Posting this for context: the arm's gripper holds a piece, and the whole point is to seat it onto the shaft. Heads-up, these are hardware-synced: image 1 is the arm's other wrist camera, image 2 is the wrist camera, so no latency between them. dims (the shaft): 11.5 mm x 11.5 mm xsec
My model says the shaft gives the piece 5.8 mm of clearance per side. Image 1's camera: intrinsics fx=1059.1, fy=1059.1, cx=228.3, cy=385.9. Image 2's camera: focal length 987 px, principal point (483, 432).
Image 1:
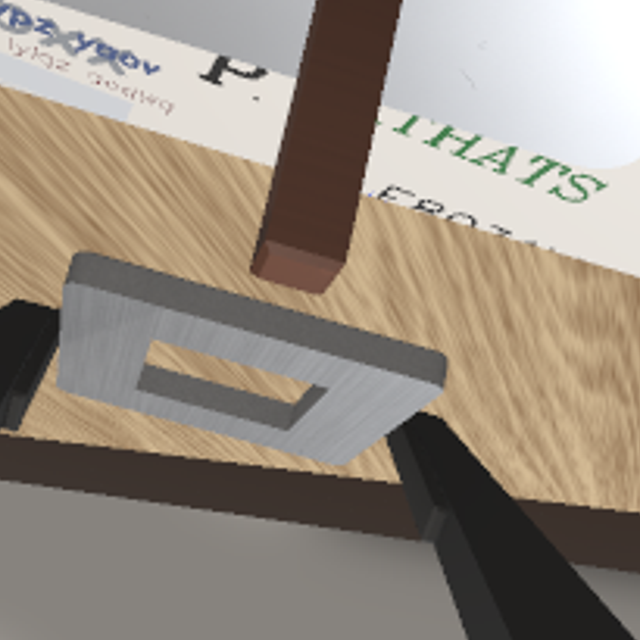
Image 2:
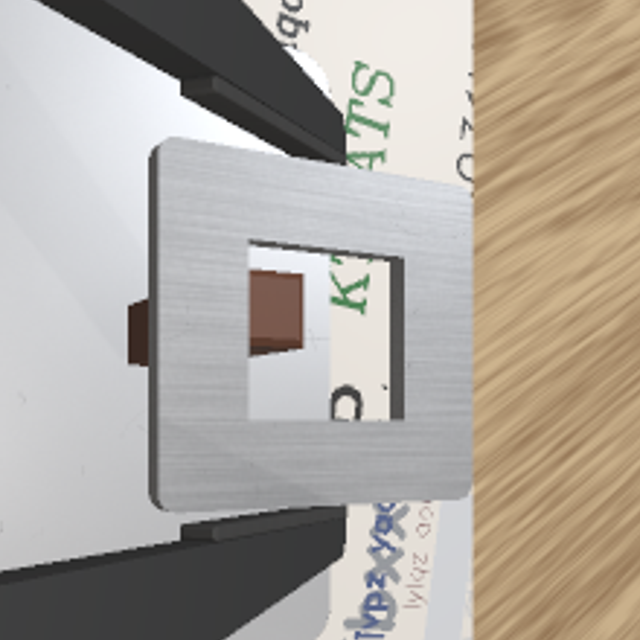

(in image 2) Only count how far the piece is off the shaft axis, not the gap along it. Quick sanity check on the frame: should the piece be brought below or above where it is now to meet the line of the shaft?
Above
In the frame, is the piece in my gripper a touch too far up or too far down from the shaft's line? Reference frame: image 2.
down
